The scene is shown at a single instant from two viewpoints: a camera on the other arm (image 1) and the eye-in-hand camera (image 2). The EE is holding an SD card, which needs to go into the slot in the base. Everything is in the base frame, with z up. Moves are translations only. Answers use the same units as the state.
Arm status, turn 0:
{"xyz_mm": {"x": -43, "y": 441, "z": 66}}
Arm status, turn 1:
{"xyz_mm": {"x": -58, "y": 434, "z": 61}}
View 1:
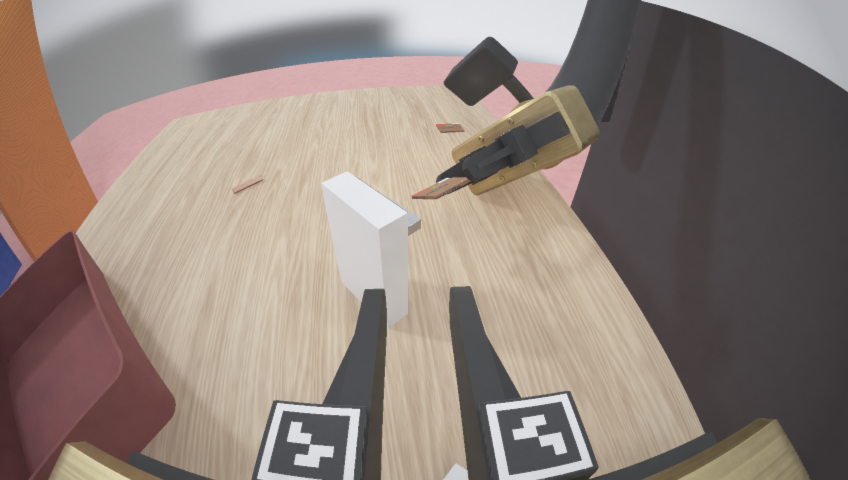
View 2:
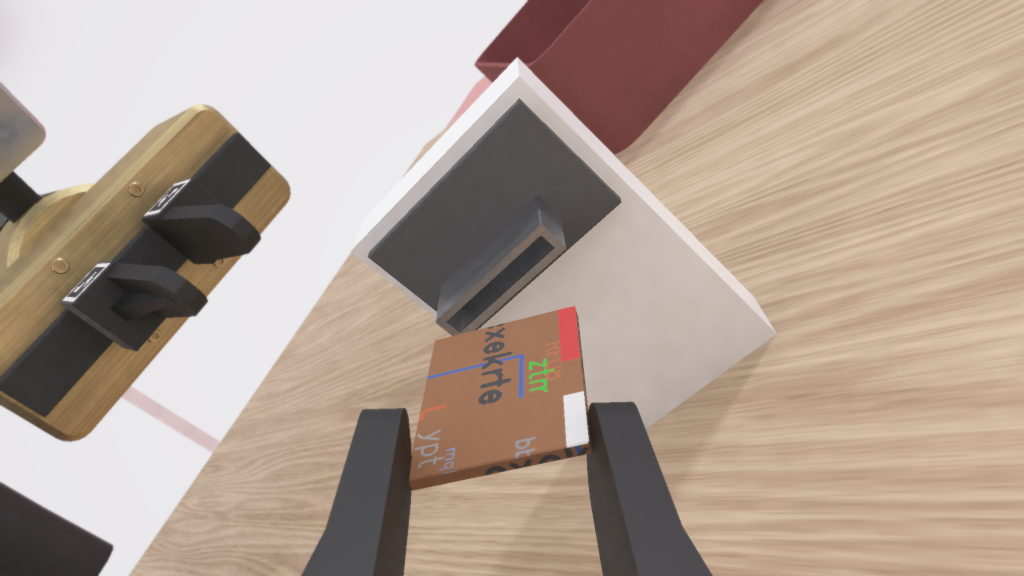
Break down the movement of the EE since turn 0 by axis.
{"x": -15, "y": -7, "z": -5}
